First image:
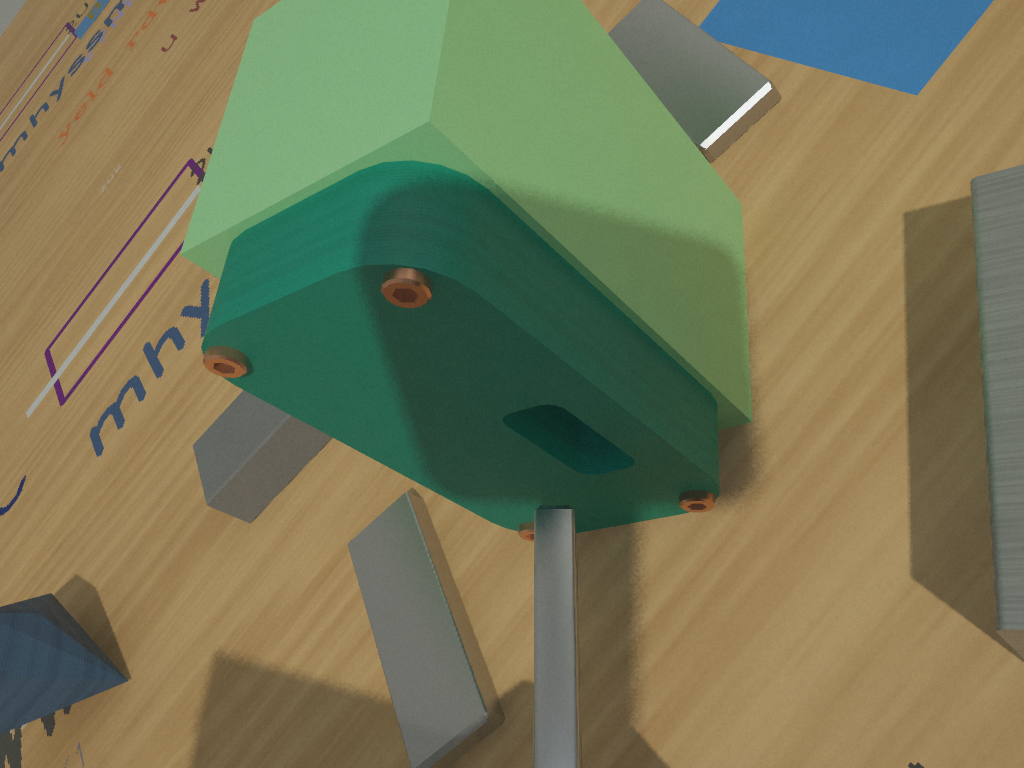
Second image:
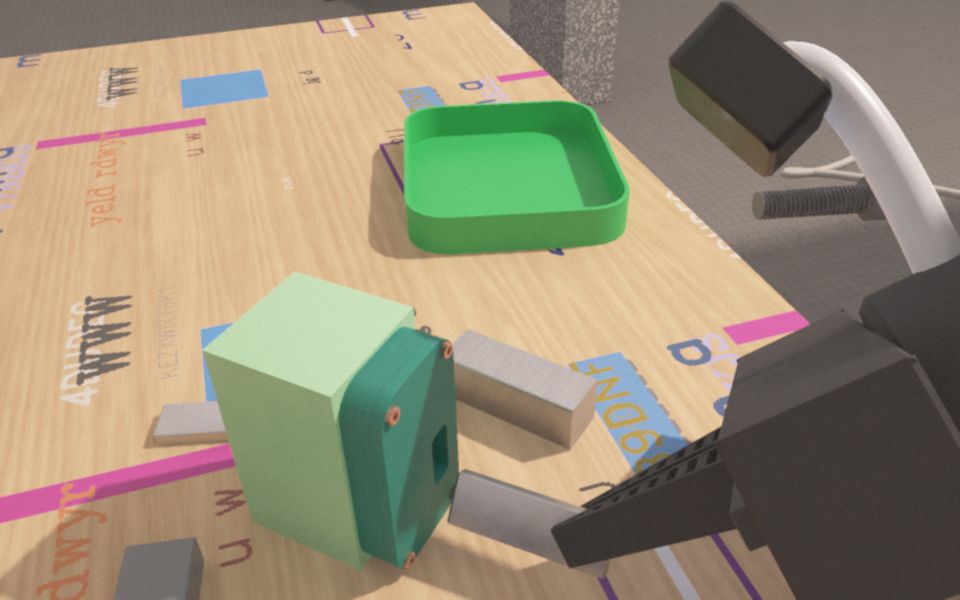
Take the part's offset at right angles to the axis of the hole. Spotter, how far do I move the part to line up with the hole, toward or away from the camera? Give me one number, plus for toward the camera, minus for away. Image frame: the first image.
+11 mm

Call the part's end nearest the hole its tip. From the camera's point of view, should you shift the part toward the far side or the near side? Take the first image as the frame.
The near side

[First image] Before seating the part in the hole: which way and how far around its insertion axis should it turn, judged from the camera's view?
counterclockwise 32°

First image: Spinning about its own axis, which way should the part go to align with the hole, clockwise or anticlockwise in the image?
It should go anticlockwise.

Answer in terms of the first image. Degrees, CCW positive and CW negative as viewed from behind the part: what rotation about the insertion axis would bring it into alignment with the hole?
32°

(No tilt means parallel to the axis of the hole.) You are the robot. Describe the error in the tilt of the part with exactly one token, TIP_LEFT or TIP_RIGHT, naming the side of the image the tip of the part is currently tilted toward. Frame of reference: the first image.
TIP_LEFT

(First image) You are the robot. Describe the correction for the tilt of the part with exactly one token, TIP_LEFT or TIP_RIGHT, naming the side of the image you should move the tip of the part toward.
TIP_RIGHT

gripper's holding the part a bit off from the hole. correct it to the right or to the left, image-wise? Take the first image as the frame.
to the right
